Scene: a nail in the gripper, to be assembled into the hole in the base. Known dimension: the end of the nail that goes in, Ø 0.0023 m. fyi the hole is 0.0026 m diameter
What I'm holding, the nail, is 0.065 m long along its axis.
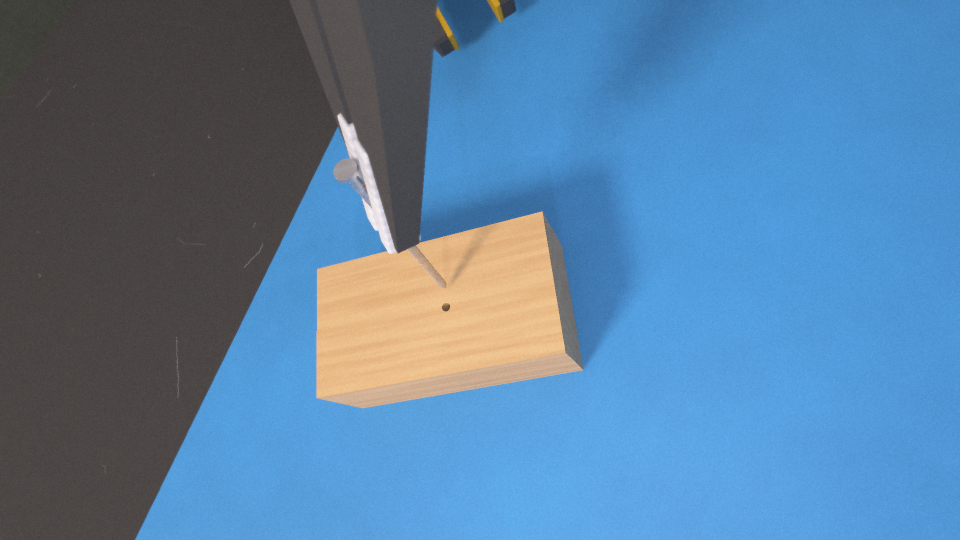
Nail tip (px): (446, 287)
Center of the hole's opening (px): (446, 307)
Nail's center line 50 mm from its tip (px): (376, 206)
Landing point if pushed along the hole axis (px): (447, 289)

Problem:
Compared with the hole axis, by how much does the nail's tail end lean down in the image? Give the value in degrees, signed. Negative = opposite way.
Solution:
-3

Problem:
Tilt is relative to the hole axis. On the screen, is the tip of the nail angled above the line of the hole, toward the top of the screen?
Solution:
No

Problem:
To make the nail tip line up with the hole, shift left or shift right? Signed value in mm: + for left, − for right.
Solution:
0

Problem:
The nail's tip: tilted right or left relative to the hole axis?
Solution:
Left

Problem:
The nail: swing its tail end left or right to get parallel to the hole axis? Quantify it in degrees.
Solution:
Left, 5 degrees

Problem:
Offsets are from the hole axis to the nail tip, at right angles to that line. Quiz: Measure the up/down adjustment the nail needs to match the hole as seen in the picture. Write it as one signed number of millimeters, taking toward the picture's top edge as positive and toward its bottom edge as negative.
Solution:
-6 mm

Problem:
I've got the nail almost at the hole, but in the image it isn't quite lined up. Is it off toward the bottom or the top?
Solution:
top
